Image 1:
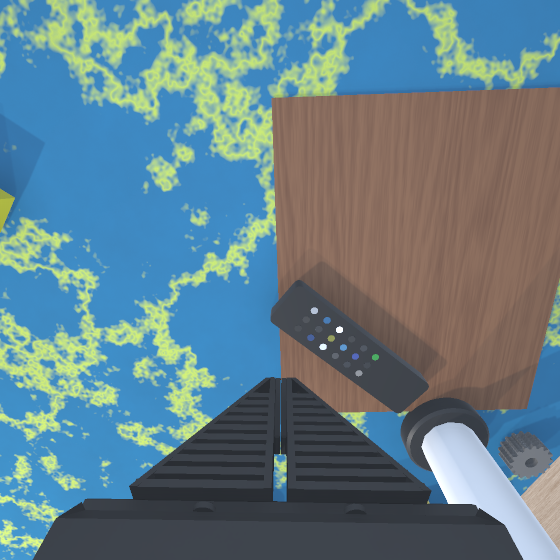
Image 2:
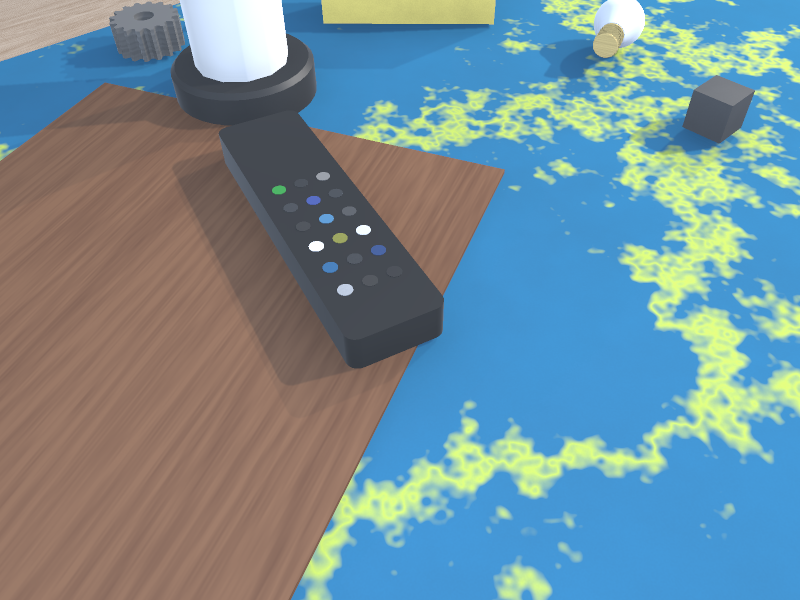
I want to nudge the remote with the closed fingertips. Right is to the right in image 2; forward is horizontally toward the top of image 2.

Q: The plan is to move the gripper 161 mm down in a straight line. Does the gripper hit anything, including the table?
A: No
